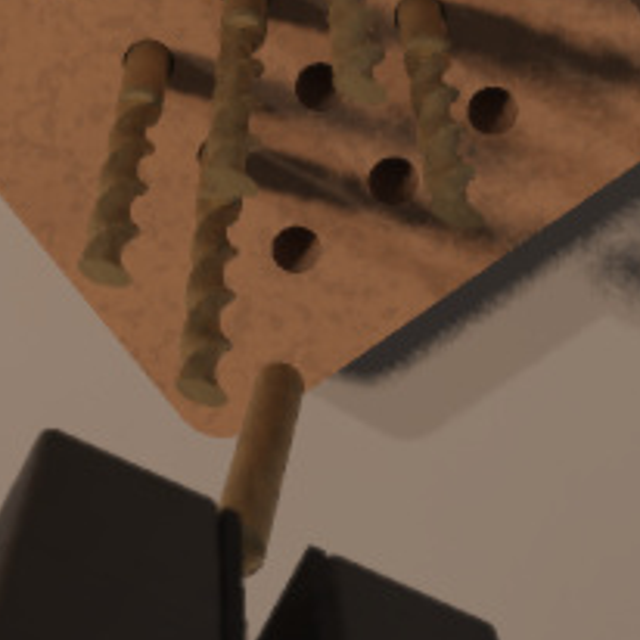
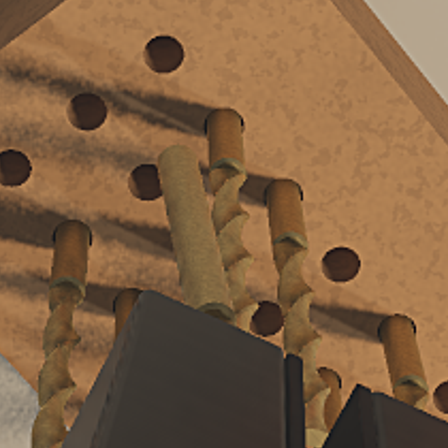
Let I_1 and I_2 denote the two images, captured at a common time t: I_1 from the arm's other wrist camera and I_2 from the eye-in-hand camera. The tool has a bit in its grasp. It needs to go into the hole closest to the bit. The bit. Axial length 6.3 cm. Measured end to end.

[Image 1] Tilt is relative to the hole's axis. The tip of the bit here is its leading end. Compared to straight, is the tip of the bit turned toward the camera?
No
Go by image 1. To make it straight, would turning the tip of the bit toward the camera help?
Yes
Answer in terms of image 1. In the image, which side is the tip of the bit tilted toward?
Right
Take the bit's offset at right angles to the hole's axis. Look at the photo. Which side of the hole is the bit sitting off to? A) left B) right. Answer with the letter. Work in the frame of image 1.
A
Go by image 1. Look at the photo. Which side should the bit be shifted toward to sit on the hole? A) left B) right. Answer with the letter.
B
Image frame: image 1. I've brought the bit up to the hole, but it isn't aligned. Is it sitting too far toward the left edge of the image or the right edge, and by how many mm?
The left edge, 1.2 mm
